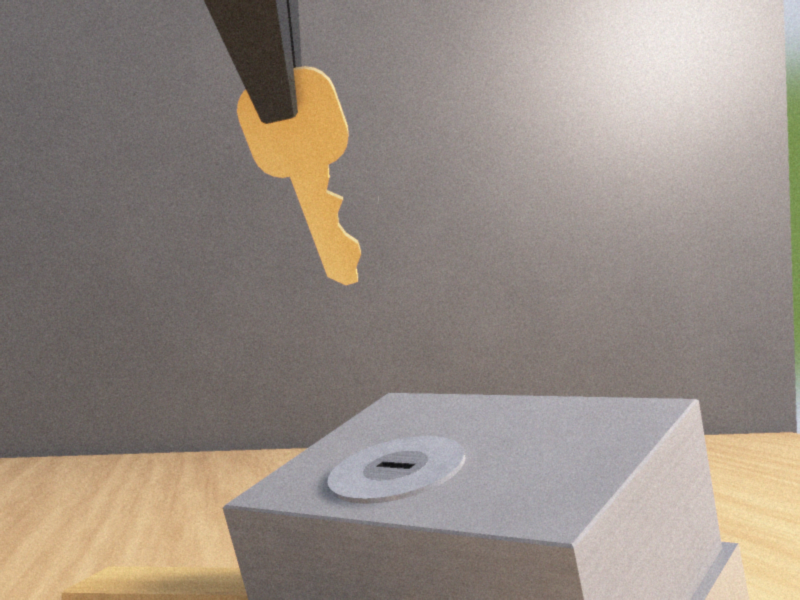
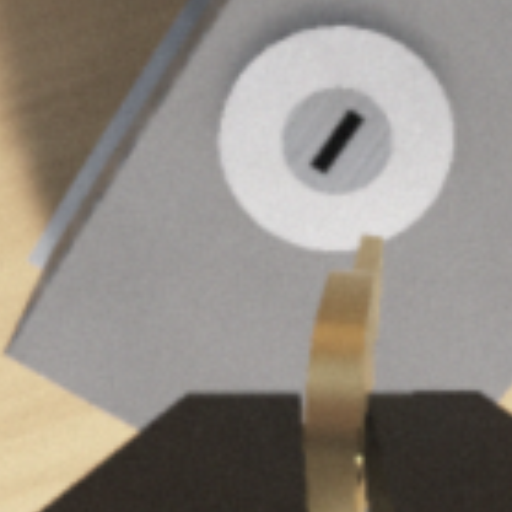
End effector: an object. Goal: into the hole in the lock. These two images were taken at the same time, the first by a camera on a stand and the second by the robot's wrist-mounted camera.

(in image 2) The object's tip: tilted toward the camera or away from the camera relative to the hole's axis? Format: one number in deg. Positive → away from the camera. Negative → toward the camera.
+7
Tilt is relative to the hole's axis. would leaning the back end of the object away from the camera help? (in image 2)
yes
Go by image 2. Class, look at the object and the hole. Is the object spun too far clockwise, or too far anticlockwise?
anticlockwise
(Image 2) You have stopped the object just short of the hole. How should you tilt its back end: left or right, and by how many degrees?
Right, 7°
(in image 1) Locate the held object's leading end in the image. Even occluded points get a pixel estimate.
(352, 281)
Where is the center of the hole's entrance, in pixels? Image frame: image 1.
(395, 465)
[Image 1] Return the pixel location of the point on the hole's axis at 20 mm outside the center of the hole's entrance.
(375, 380)
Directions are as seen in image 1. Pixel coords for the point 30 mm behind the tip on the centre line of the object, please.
(302, 148)
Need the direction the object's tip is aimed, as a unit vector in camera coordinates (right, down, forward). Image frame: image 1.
[0.31, 0.88, 0.36]
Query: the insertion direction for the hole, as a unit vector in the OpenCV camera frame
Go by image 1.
[0.21, 0.95, 0.23]
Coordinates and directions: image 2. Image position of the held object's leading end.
(371, 270)
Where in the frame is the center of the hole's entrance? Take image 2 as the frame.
(337, 141)
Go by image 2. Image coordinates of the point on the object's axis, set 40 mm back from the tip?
(335, 474)
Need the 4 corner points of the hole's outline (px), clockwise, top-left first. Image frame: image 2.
(349, 107), (365, 118), (325, 175), (308, 164)
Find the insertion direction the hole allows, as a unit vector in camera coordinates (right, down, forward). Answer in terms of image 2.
[0.00, -0.39, 0.92]
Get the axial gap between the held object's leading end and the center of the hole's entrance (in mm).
42 mm
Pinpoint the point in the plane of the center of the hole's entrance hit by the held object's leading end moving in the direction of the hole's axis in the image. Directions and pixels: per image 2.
(344, 141)
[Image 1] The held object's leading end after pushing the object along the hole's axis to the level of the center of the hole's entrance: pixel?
(395, 463)
